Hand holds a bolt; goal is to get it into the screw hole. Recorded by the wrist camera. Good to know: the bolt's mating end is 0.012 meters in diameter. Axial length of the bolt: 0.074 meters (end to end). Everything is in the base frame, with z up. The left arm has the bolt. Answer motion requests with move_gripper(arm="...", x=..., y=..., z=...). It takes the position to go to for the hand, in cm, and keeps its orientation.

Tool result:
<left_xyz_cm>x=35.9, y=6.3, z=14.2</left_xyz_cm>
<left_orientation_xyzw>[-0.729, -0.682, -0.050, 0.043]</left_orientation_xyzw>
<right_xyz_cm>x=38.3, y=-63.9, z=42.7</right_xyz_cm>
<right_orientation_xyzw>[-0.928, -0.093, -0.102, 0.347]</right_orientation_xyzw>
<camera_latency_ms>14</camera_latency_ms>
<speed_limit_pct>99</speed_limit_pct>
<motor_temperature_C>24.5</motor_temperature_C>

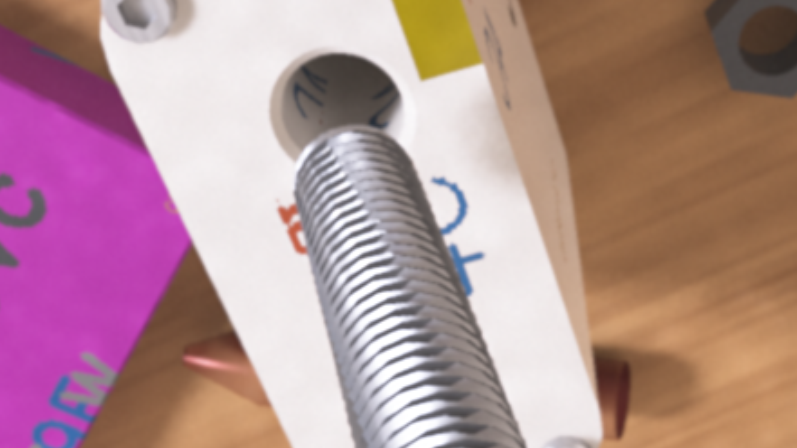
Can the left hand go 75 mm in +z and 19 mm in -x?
move_gripper(arm="left", x=34.0, y=6.3, z=21.7)
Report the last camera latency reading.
14 ms
